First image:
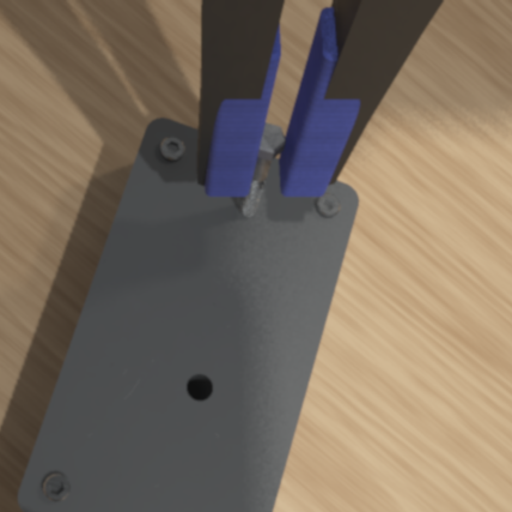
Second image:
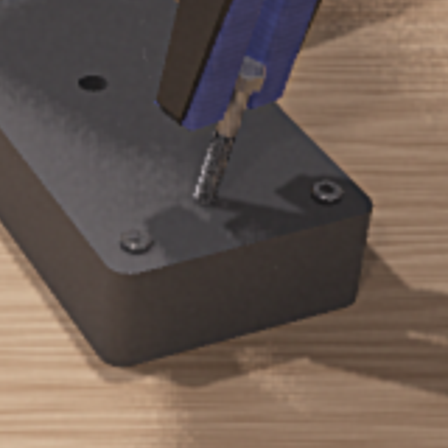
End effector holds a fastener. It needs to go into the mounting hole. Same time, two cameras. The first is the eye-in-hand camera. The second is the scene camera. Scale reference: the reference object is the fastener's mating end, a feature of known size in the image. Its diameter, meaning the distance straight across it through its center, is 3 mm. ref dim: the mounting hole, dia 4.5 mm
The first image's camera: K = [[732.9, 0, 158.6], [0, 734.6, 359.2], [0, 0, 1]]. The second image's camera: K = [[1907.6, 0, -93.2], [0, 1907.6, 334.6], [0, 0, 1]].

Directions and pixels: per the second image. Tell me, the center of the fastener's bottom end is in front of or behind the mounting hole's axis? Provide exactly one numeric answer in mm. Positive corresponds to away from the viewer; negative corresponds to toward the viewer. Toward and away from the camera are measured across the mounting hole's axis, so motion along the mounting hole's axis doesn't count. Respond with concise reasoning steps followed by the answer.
The second image: tip at [204, 197], mounting hole at [93, 83]
The first image: tip at [247, 209], mounting hole at [199, 387]
Let g be the gap along the axis, d the offset away from the second image's camera, and s the offset to the right in the second image
s ≈ 17.1 mm
In the second image it looks -14.7 mm out along the axis: 0.85 g + 0.53 d - 0.02 s = -14.7
In the first image it looks 24.4 mm out along the axis: 0.22 g - 0.97 d - 0.13 s = 24.4
Solving: g = 0.2 mm, d = -27.4 mm
Answer: -27.4
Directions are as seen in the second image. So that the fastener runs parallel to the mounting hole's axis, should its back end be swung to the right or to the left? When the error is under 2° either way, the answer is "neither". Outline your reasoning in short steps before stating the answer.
Tip at [204, 197]
20 mm back along its center line: [243, 77]
If it were straight, that would be at [218, 72]
The difference has a component of 25.8 px to the right
At about 7.8 px/mm, that's 25.8 / 7.8 = 3.3 mm
Its back end leans asin(3.3 / 20) = 9° that way, so its tip points to the left
Answer: Left
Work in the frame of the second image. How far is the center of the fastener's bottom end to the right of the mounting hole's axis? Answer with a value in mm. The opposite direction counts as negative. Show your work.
Tip at [204, 197], mounting hole at [93, 83]
Gap along the axis ≈ 0.3 mm
Pushed straight in, it lands at [204, 199]
Its miss has a component of 120.5 px to the right
Scale that way ≈ 7.06 px/mm
Offset = 120.5 / 7.06 = 17.1 mm
Answer: 17.1
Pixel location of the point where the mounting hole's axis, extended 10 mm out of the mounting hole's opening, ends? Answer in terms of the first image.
[211, 379]
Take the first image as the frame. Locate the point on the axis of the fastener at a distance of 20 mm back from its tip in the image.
[267, 143]
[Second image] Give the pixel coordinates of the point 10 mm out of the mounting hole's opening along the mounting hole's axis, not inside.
[96, 24]
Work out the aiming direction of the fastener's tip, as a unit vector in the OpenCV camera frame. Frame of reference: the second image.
[-0.15, 0.73, 0.66]
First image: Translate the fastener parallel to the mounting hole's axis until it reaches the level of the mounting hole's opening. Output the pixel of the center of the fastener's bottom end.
[247, 210]
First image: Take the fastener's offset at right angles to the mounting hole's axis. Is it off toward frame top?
Yes
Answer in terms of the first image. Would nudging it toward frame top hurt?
Yes
